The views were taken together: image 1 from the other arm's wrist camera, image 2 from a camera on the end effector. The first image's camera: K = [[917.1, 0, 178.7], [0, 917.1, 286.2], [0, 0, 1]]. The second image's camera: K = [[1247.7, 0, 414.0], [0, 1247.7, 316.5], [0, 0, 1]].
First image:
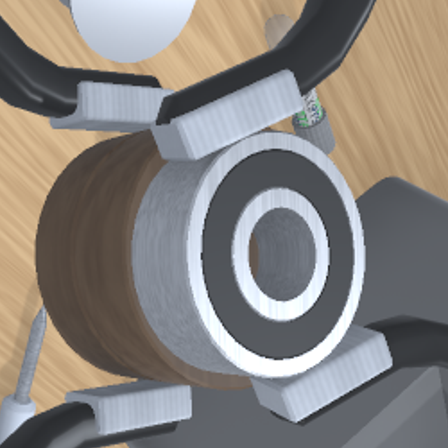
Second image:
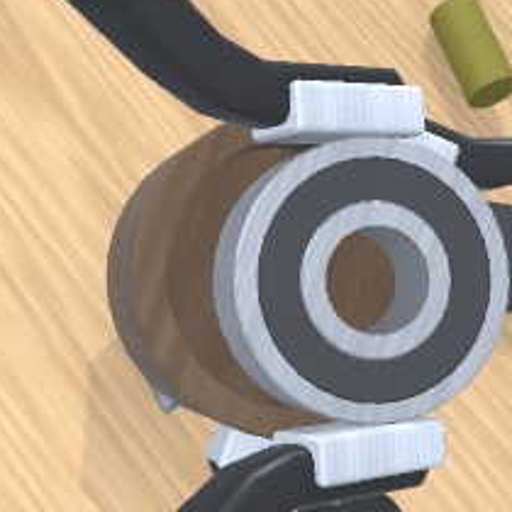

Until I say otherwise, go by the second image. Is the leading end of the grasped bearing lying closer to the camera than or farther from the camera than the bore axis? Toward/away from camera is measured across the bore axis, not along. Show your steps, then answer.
The second image: leading end at (347, 282), bore at (302, 274)
The first image: leading end at (226, 256), bore at (238, 251)
Let g be the gap along the axis, d the offset away from the second image's camera, and s the offset downward in the second image
s ≈ 1.3 mm
In the second image it looks 4.9 mm out along the axis: 0.27 g + 0.96 d - 0.02 s = 4.9
In the first image it looks -1.5 mm out along the axis: 0.66 g - 0.68 d - 0.31 s = -1.5
Solving: g = 2.8 mm, d = 4.3 mm
Answer: farther

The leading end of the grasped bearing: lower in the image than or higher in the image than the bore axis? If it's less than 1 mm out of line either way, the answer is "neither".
lower

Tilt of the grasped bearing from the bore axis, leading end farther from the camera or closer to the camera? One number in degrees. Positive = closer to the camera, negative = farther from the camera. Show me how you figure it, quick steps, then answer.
If it were straight, the grasped bearing would be seen about 18° from end-on
It's seen about 18° from end-on
Its rear end leans 18 - 18 = 0°
Answer: 0

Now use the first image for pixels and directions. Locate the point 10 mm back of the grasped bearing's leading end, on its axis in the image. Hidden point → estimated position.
(279, 254)

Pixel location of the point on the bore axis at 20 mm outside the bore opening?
(348, 246)

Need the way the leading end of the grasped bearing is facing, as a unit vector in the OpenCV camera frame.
[-0.61, 0.00, 0.79]

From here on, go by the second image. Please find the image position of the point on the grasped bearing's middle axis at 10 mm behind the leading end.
(376, 280)

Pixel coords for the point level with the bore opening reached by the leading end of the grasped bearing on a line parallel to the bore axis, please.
(339, 282)

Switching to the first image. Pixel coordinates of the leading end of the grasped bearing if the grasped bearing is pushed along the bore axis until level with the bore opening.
(213, 257)

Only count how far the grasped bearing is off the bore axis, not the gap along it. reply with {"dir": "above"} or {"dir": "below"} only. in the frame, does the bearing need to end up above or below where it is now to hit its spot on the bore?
{"dir": "above"}

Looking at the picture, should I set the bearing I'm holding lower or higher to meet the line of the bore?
higher
